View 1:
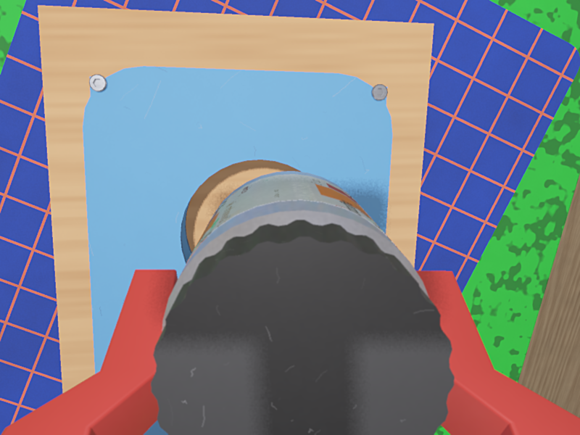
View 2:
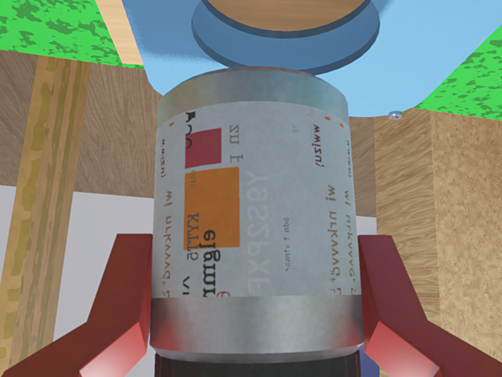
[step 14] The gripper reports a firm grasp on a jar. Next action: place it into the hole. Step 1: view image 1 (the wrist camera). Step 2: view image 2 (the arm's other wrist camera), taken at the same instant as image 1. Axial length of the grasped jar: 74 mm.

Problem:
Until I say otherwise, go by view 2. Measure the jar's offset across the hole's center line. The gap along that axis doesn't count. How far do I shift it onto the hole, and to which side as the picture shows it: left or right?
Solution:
8.0 mm to the right
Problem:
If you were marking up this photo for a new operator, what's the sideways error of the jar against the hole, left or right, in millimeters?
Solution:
Left, 8.0 mm
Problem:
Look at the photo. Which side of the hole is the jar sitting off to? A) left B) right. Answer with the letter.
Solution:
A
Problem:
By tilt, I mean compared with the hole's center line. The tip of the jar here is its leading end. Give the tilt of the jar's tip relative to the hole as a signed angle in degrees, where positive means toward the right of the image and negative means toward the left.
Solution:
-3°
